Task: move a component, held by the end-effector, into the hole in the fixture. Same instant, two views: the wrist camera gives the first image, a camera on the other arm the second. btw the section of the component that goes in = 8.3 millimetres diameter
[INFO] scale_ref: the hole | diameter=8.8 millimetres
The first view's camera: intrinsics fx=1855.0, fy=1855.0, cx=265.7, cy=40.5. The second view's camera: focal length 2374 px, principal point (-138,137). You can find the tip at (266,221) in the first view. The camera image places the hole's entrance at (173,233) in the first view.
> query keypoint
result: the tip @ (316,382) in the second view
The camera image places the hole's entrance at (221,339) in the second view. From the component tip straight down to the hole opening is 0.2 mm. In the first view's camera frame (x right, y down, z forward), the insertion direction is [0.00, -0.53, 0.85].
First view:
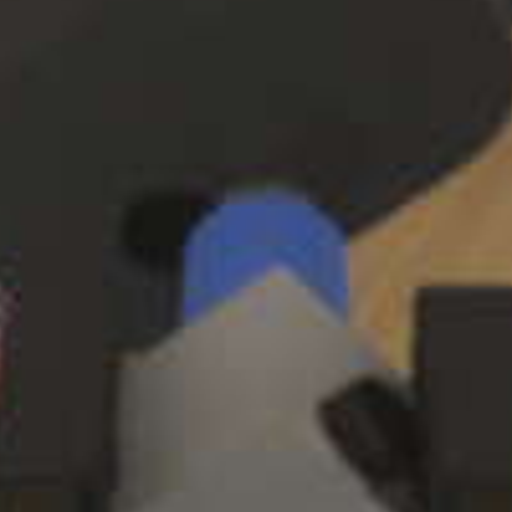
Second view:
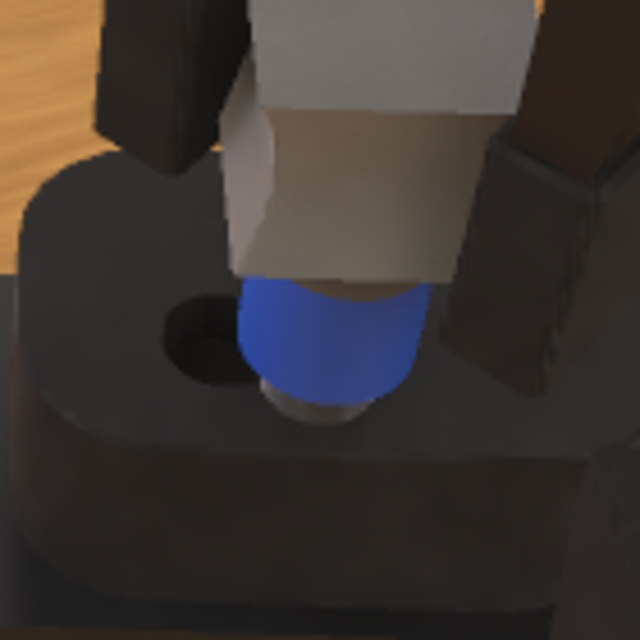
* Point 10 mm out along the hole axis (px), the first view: (167,316)
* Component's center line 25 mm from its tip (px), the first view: (266,449)
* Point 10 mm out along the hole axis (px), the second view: (236,246)
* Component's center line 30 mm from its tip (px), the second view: (380,74)
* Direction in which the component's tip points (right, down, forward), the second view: [0.00, 0.71, 0.70]
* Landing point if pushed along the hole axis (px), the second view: (316,383)
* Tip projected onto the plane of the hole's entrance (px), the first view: (266,220)

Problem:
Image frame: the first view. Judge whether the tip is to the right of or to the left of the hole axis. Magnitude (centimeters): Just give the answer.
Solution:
Right, 0.73 cm

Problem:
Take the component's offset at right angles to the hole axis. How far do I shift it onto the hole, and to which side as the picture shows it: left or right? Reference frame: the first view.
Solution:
7.3 mm to the left

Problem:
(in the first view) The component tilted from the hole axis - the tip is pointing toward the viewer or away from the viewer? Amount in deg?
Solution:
0.0 deg

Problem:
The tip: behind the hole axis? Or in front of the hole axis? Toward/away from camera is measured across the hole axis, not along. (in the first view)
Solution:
In front

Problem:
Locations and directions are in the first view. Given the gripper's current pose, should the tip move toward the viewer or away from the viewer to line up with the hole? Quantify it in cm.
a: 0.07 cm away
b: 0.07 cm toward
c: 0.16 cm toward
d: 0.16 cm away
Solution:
d

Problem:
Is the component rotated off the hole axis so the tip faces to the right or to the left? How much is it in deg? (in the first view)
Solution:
0.0 deg
